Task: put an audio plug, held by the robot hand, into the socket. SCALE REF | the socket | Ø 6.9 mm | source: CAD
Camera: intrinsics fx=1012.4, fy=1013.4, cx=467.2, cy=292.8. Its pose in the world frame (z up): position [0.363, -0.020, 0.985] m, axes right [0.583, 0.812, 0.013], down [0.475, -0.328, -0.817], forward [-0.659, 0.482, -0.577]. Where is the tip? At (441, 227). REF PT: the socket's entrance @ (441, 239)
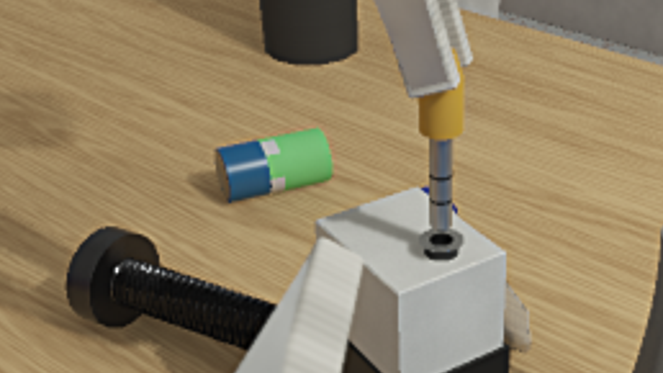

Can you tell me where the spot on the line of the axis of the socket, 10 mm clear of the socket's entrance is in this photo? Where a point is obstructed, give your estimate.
(441, 208)
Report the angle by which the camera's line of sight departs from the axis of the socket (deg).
58°
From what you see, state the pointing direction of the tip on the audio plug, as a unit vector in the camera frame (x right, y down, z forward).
[-0.01, 0.81, 0.58]
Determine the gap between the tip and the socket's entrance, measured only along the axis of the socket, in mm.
2.8 mm
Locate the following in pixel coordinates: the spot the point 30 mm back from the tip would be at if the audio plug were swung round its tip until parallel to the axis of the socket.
(440, 129)
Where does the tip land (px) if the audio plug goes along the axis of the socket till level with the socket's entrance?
(441, 236)
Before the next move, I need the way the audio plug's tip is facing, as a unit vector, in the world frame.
[-0.01, 0.00, -1.00]
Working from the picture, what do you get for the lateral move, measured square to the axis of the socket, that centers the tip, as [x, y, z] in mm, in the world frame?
[1.7, -1.1, 0.0]
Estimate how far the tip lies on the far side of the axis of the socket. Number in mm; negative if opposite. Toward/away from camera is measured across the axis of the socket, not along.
+2.0
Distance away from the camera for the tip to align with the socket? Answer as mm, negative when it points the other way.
-2.0
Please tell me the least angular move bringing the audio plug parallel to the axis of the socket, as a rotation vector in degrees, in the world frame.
[0, 0, 0]
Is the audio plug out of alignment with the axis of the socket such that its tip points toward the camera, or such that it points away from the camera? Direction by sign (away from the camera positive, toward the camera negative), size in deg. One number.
+1
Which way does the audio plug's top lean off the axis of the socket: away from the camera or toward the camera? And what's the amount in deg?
toward, 1°
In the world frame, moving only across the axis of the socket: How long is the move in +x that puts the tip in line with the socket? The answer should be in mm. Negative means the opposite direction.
+1.7
